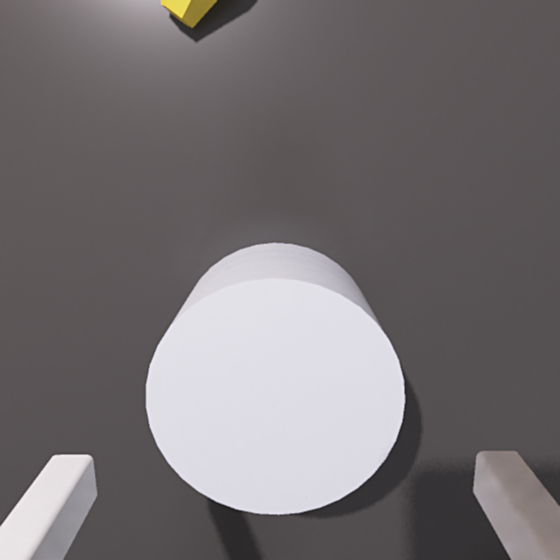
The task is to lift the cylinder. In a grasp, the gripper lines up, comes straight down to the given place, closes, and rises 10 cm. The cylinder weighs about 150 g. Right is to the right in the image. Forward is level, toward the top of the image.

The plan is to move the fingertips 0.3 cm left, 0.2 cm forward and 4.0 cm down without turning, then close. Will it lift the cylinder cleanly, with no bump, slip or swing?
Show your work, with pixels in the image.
Open fingertips: (136, 380) and (413, 377)
Their height above the table: 3.3 cm
Way in: clear.
The fingers overlap it by 1.4 cm from their tips.
Width at the pads: 6.5 cm
Once gripped, the pads press on it head-on.
Weight: about 150 g
Center of mass: (276, 365), 0.0 cm horizontally from the middle of where it's gripped
The pads can hold that.
Answer: Yes

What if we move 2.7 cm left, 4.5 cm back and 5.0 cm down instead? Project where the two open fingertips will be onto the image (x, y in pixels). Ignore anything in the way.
(78, 502) and (319, 499)

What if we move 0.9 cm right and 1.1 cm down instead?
(153, 443) and (494, 440)
